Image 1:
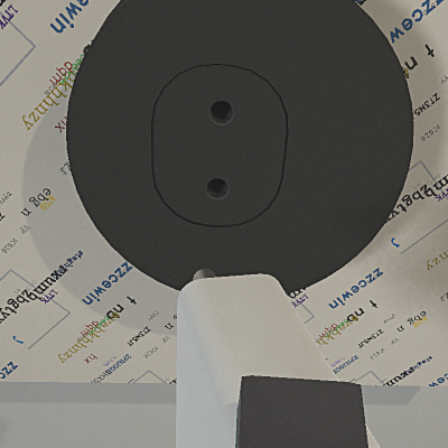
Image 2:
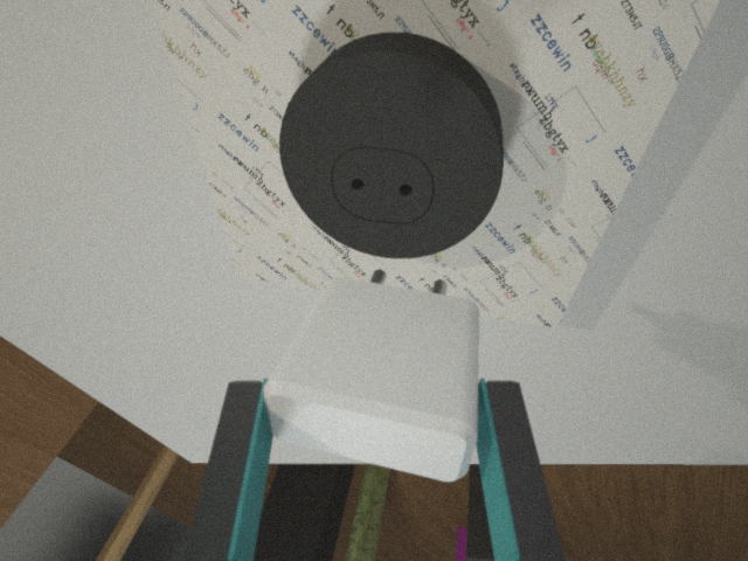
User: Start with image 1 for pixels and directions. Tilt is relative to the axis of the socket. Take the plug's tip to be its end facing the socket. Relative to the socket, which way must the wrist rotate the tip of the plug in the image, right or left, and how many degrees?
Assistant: Right, 12 degrees
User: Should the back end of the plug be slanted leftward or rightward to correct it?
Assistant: It should be slanted leftward.
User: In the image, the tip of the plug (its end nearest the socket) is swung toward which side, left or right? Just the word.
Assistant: left
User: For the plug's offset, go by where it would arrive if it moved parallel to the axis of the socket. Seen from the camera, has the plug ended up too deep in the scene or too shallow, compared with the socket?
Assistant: Too deep
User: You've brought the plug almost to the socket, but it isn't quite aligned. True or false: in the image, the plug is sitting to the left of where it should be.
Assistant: True
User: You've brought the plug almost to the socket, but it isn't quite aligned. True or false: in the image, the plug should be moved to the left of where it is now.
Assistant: False
